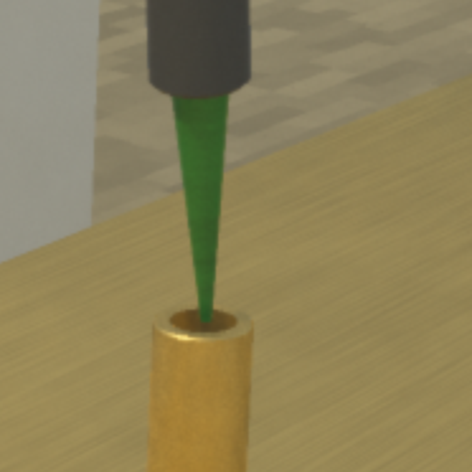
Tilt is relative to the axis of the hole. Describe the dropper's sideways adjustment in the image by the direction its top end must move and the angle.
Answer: Right, 4°
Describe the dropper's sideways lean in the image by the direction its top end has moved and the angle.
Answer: Left, 4°
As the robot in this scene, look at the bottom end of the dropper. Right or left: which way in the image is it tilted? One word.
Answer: right
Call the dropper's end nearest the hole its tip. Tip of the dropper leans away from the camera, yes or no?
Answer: Yes
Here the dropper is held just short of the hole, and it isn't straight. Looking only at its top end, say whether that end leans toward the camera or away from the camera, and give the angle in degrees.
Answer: Toward the camera, 6°
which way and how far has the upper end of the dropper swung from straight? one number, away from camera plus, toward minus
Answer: -6°
